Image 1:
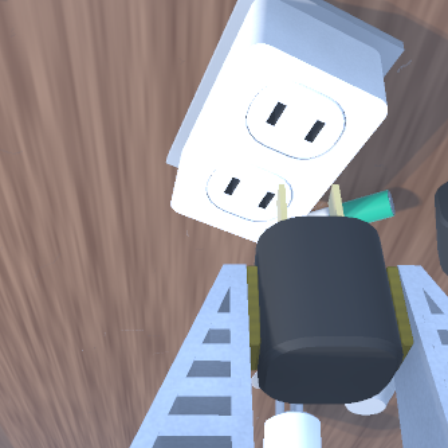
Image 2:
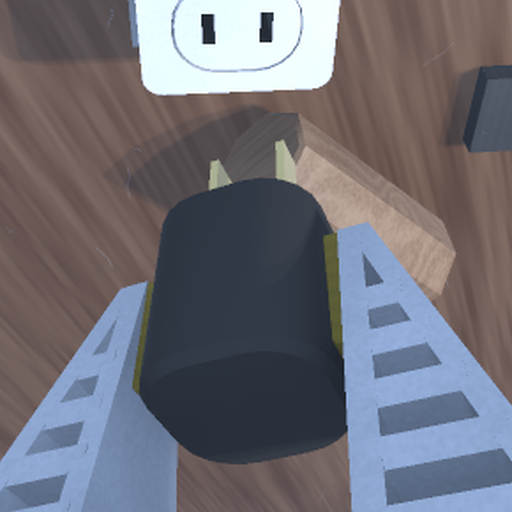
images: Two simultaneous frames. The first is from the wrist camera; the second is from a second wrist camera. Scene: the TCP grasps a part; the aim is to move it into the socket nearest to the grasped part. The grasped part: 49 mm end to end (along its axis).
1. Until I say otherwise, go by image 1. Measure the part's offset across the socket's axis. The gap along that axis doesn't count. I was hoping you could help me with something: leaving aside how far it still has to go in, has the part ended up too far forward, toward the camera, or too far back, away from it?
forward
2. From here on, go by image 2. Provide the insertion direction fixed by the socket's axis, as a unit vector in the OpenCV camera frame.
[-0.11, -0.61, 0.79]
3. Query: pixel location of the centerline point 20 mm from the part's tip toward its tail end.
(252, 243)
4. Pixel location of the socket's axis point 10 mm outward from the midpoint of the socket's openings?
(241, 53)
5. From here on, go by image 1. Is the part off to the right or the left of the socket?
It's off to the right.
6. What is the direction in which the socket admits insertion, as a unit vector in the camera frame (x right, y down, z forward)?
[0.10, -0.80, 0.60]
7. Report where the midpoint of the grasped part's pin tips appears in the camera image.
(306, 192)
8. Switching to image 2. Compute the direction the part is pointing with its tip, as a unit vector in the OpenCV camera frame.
[-0.01, -0.60, 0.80]
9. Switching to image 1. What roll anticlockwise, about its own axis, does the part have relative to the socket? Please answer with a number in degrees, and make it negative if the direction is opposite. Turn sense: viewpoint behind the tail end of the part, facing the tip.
23
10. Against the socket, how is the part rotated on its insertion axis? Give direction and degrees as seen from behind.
Anticlockwise 23°
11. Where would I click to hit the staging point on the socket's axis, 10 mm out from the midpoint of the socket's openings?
(295, 144)
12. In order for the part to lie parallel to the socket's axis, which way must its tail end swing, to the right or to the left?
left
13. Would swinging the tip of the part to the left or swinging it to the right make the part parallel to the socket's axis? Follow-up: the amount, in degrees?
5 degrees right
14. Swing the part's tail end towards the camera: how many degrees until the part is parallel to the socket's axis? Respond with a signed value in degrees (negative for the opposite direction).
4
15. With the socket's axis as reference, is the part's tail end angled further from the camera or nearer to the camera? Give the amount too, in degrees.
4 degrees further
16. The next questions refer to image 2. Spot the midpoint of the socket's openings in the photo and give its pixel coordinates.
(237, 28)
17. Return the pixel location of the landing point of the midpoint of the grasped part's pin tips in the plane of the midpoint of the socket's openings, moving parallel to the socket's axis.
(237, 54)
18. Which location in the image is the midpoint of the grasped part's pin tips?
(253, 161)
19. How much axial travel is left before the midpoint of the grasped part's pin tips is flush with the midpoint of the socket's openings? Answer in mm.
36.0 mm
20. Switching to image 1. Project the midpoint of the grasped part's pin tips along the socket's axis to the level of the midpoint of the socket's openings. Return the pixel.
(307, 104)
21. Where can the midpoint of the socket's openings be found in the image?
(295, 122)
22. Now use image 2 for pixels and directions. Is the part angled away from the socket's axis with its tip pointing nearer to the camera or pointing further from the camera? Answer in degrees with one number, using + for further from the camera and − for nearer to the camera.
1
